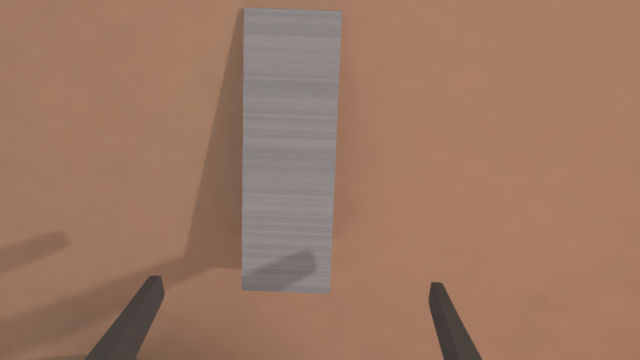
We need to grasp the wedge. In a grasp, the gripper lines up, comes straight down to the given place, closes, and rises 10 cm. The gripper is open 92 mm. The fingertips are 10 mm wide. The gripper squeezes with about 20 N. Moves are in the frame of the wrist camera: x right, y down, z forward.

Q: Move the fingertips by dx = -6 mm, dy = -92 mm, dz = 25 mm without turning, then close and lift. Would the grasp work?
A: No

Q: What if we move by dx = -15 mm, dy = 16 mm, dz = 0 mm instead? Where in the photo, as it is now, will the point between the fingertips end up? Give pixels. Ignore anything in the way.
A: (251, 334)

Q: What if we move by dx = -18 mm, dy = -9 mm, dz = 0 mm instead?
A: (244, 260)

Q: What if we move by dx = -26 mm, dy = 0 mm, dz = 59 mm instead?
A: (249, 255)
